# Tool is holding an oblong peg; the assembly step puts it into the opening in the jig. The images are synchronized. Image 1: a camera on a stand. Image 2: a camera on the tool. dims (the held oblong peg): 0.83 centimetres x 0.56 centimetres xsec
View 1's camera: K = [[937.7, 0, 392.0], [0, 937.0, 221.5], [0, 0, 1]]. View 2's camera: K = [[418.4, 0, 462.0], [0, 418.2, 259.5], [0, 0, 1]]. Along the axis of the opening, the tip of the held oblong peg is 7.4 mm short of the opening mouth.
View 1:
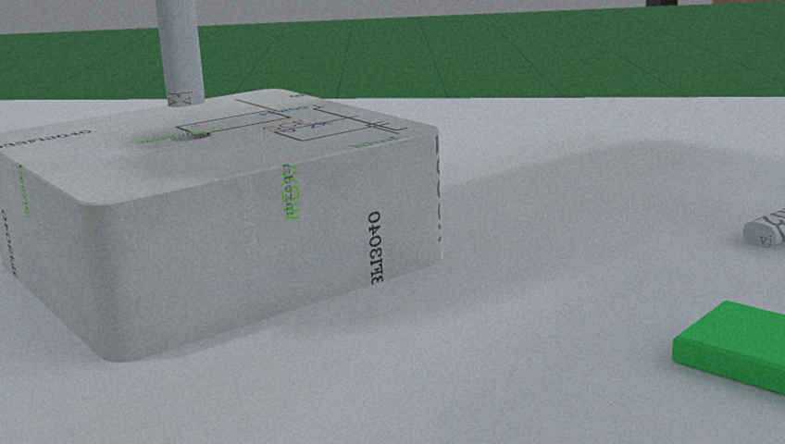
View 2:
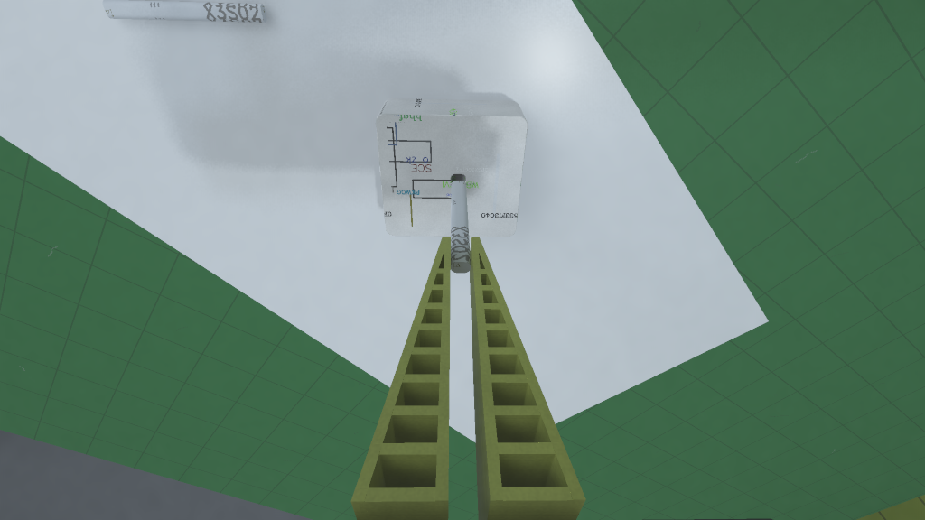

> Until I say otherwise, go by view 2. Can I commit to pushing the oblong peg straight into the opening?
Yes. It's lined up and straight, so guide it straight in.
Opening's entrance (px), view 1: [190, 136]
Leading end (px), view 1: [186, 103]
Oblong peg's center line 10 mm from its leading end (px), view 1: [181, 57]
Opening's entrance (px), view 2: [458, 179]
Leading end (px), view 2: [458, 185]
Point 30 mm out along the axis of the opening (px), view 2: [459, 203]
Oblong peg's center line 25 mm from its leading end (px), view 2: [459, 206]
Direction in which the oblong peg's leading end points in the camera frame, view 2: [-0.02, -0.57, 0.82]
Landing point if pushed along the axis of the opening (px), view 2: [458, 179]
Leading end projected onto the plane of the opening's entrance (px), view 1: [190, 136]
